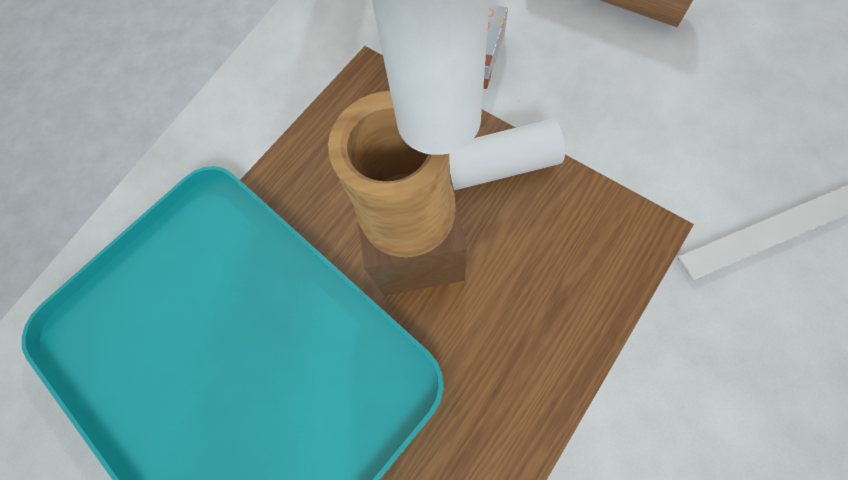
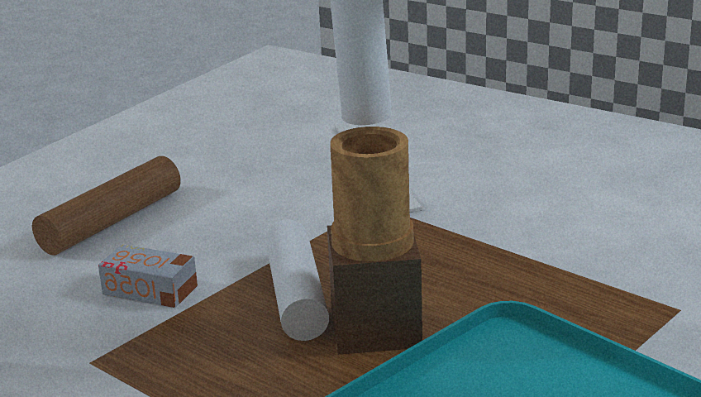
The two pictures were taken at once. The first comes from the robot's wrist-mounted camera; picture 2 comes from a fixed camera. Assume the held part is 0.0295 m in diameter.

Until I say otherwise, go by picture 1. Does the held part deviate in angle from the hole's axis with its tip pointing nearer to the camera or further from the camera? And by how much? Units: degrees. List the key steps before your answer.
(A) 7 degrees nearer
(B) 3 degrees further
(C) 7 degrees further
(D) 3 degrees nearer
If it were straight, the held part would be seen about 36° from end-on
It's seen about 39° from end-on
Its top leans 39 - 36 = 3° further from the camera, so its tip points nearer to the camera
So: D
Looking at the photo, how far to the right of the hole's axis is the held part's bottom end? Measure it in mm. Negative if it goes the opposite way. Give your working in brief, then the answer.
Tip at [438, 119], hole at [387, 140]
Gap along the axis ≈ 8.3 mm
Pushed straight in, it lands at [439, 132]
Its miss has a component of 52.3 px to the right
Scale that way ≈ 2.69 px/mm
Offset = 52.3 / 2.69 = 19.4 mm
So: 19.4
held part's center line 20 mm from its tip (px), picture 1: [436, 77]
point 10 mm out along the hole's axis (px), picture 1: [383, 124]
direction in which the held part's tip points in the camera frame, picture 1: [0.07, 0.39, 0.92]
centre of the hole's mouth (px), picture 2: [369, 141]
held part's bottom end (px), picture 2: [366, 115]
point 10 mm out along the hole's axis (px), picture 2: [368, 125]
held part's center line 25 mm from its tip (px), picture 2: [363, 75]
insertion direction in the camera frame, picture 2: [0.04, 0.90, 0.44]
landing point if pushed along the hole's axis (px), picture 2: [367, 128]
